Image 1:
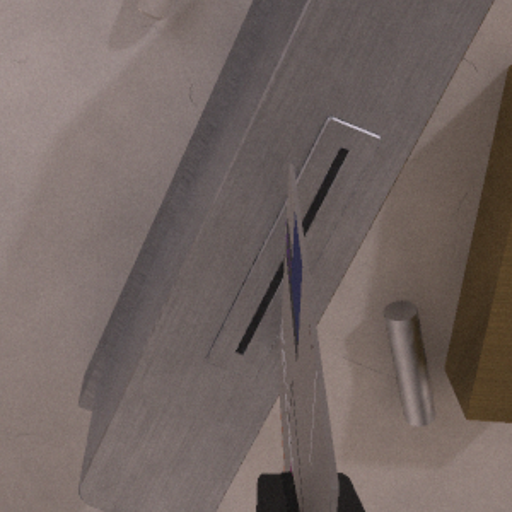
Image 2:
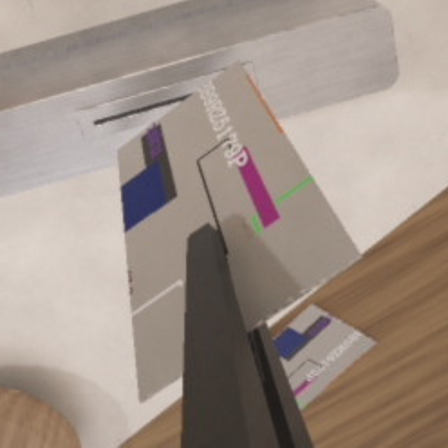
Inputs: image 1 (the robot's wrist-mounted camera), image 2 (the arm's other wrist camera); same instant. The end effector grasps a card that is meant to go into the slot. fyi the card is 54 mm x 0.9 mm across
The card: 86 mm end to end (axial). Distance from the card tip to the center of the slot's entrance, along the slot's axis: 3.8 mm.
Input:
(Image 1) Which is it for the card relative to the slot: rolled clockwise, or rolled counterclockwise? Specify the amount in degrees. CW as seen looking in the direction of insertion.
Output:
counterclockwise, 22°

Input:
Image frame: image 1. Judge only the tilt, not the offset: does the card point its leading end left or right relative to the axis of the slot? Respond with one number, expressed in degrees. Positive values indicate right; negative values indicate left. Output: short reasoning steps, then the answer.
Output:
Leading end at (285, 276)
50 mm back along its center line: (301, 444)
If it were straight, that would be at (315, 438)
The difference has a component of 14.8 px left
At about 6.2 px/mm, that's 14.8 / 6.2 = 2.4 mm
Its rear end leans asin(2.4 / 50) = 3° that way, so its leading end points right
Answer: 3

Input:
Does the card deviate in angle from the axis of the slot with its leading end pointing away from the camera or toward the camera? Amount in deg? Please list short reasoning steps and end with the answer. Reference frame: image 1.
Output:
Leading end at (285, 276)
50 mm back along its center line: (301, 444)
If it were straight, that would be at (315, 438)
The difference has a component of 4.1 px away from the camera
At about 5.03 px/mm, that's 4.1 / 5.03 = 0.8 mm
Its rear end leans asin(0.8 / 50) = 1° that way, so its leading end points toward the camera
Answer: toward, 1°

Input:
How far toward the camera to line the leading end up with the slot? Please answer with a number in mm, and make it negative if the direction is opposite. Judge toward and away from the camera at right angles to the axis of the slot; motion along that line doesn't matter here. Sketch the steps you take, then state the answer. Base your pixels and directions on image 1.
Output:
Image 1: leading end at (285, 276), slot at (290, 256)
Image 2: leading end at (177, 106), slot at (167, 103)
Let g be the gap along the axis, d the offset away from image 1's camera, and s the offset to the right in image 1
s ≈ -1.8 mm
In image 1 it looks 4.1 mm out along the axis: 0.5 g + 0.87 d + 0.01 s = 4.1
In image 2 it looks 1.7 mm out along the axis: 0.5 g - 0.55 d - 0.67 s = 1.7
Solving: g = 3.8 mm, d = 2.6 mm
Answer: 2.6

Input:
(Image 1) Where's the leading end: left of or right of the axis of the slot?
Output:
left
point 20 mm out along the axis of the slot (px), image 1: (300, 306)
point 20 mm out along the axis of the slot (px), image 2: (173, 133)
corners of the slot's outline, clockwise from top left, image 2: (94, 121), (240, 80), (241, 84), (95, 125)
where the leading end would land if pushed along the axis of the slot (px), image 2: (176, 100)
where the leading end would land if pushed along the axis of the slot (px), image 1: (283, 267)
